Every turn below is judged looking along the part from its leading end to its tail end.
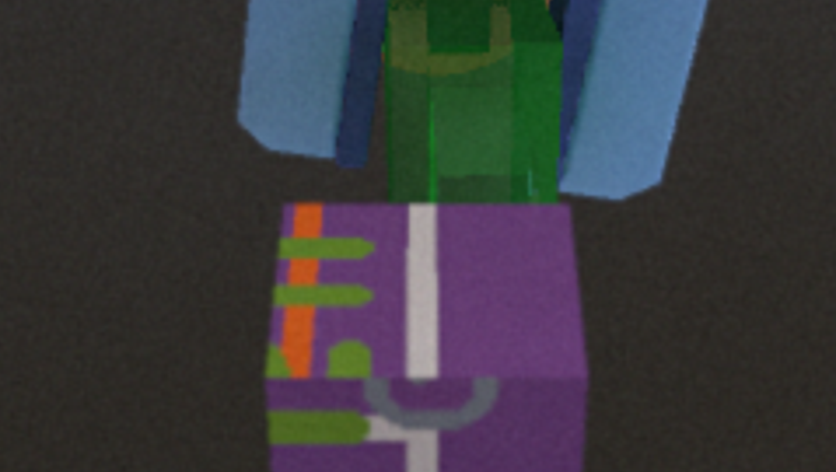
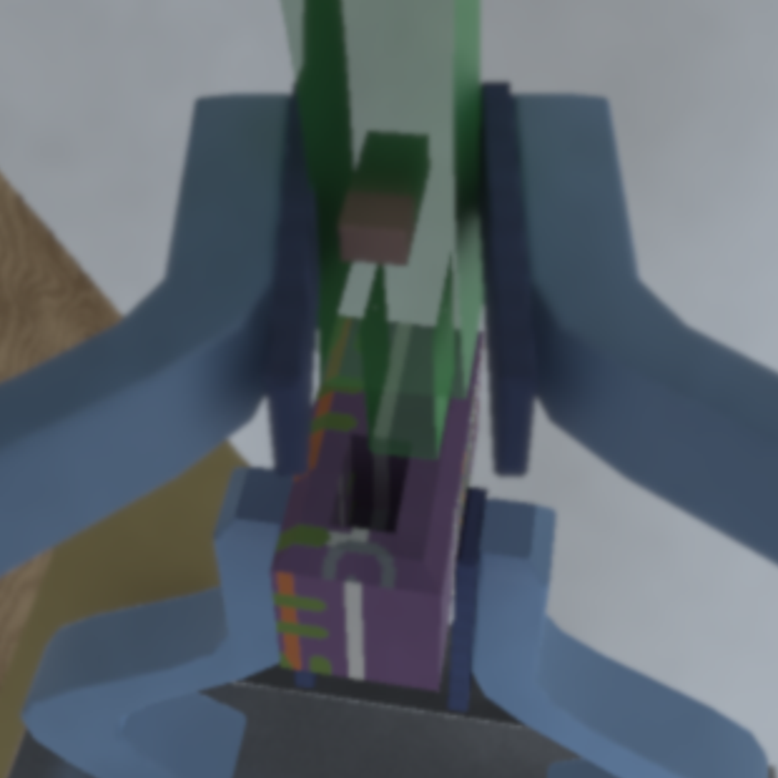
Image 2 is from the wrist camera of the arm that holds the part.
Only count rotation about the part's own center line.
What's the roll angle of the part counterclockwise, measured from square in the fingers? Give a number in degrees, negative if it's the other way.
10
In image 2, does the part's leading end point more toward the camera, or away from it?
away
